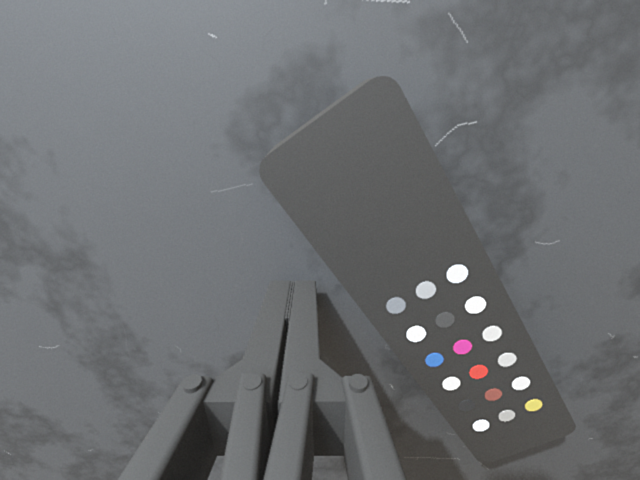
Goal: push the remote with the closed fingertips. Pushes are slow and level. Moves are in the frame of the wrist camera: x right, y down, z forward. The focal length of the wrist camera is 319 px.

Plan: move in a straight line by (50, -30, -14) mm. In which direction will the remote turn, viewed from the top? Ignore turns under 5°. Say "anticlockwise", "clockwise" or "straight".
clockwise

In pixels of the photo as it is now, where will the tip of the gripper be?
(424, 228)

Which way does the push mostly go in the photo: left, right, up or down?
right

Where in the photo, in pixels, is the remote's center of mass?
(440, 311)
